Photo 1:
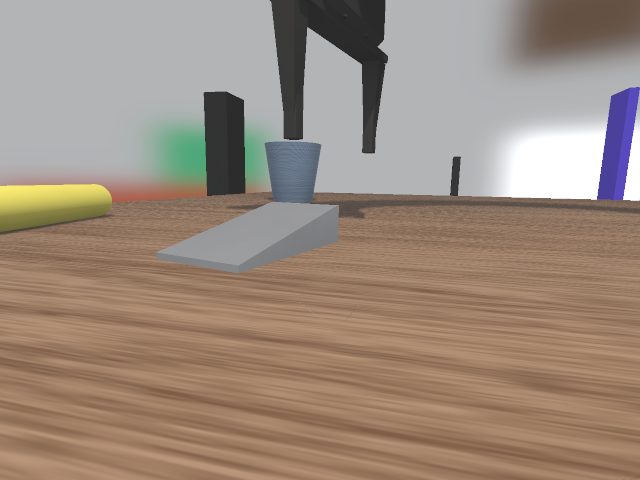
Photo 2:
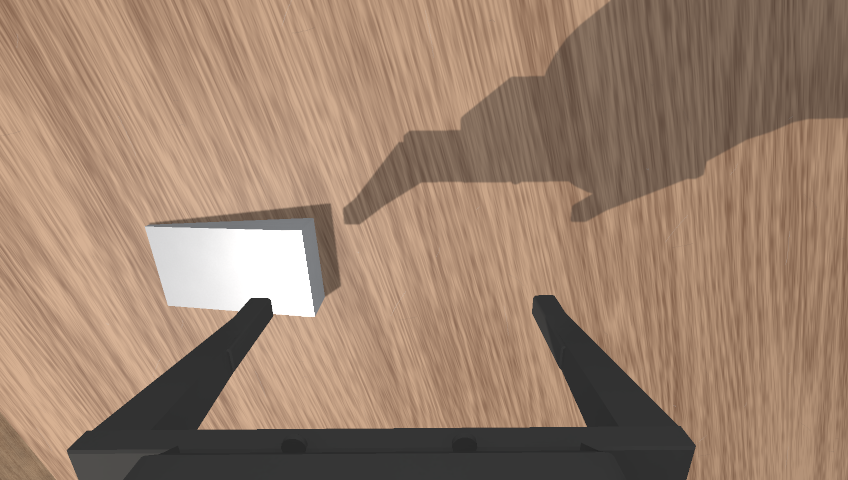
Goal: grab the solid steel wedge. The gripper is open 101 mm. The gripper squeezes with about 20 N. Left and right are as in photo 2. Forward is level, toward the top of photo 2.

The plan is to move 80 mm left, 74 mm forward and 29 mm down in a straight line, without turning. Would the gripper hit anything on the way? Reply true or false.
false
